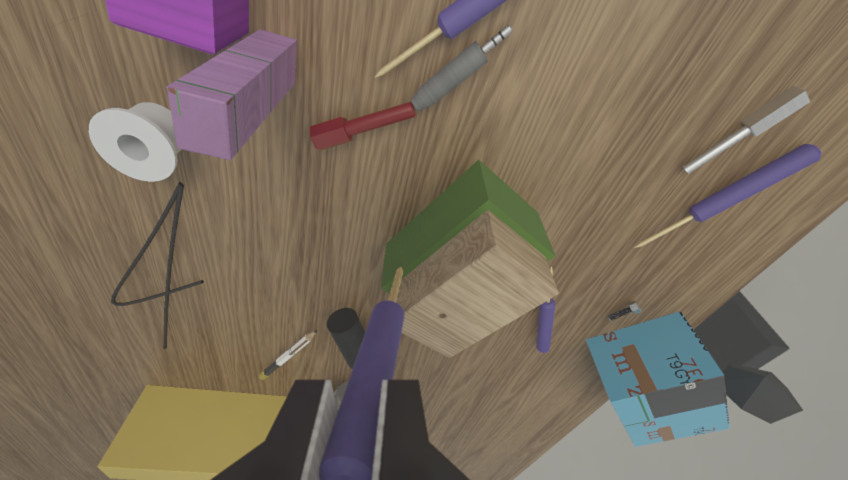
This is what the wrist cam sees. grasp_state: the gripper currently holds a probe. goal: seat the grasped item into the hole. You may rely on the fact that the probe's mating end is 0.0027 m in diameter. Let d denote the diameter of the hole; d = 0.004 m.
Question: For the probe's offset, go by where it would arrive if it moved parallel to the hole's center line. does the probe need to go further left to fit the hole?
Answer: no
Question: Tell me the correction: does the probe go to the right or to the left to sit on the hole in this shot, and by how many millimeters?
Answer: To the right, 19 millimeters
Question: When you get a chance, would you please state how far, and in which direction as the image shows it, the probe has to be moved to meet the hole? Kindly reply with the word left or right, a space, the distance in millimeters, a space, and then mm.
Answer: right 19 mm
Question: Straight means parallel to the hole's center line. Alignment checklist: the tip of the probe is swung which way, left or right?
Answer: right
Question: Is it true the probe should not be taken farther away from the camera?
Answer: No
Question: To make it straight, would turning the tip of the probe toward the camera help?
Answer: Yes
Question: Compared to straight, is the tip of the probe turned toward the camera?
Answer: No
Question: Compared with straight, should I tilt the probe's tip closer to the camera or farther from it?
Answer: Closer to the camera.
